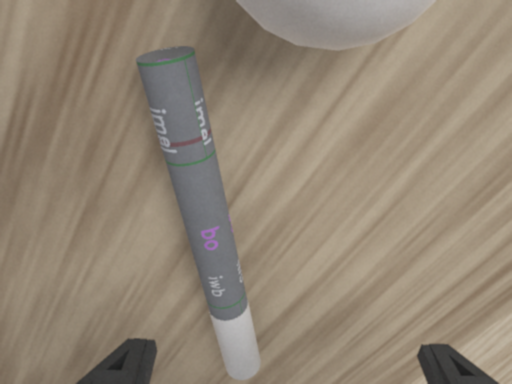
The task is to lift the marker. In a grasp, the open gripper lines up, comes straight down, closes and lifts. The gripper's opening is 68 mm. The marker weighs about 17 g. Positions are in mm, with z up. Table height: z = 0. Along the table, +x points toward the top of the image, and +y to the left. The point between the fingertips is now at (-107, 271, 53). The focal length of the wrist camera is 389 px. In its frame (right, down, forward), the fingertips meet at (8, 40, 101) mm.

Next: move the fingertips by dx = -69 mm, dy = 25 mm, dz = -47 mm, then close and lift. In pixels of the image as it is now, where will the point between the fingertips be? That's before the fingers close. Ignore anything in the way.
(220, 350)

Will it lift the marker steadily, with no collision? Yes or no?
Yes

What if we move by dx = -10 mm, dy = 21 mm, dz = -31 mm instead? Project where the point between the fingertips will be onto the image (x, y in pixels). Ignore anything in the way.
(218, 285)

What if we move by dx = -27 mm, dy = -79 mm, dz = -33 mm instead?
(493, 316)
